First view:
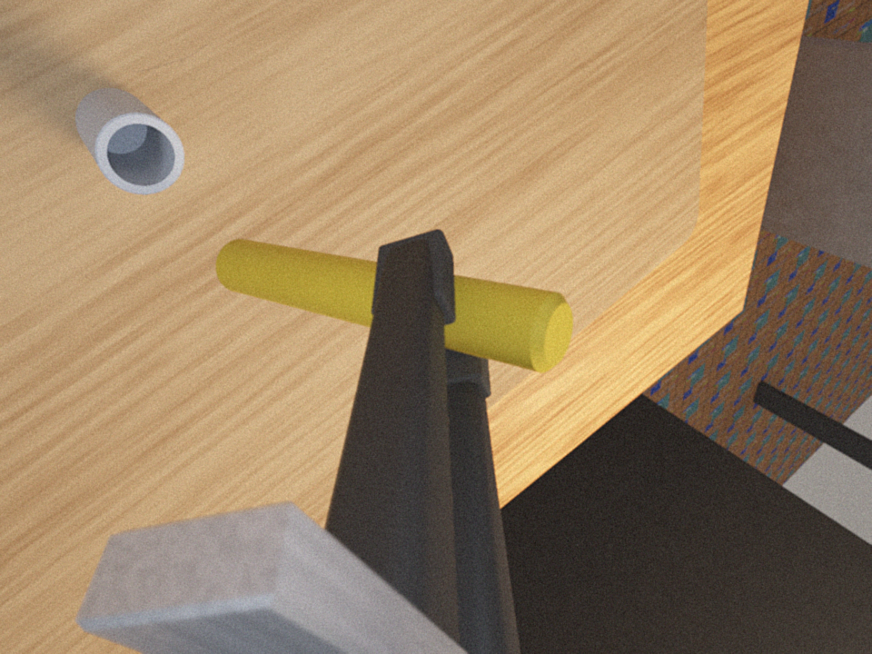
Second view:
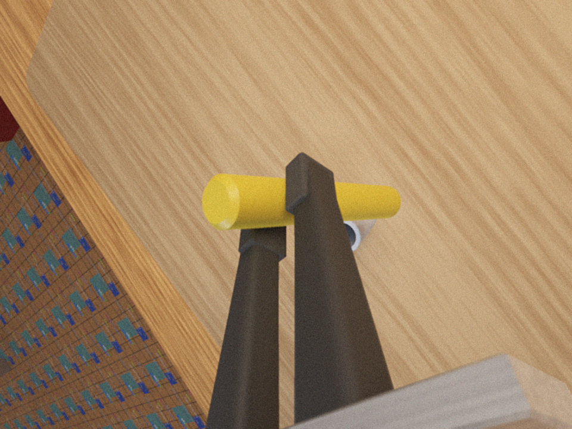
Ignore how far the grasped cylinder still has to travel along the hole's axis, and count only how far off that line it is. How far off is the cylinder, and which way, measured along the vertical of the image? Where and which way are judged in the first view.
28.2 mm toward the bottom

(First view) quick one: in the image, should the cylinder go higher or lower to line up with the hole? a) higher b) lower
a

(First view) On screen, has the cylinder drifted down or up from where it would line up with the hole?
Down

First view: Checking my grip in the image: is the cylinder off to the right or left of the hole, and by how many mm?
Right, 13.1 mm

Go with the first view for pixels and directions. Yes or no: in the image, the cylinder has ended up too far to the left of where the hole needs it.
No

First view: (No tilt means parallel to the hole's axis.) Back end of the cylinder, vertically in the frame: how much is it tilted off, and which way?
10°, up

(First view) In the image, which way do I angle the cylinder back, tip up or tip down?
Tip up

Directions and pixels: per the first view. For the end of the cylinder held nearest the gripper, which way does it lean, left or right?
right

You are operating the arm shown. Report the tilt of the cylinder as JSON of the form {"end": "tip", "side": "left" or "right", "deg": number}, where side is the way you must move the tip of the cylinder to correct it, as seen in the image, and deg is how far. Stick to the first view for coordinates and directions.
{"end": "tip", "side": "right", "deg": 18}
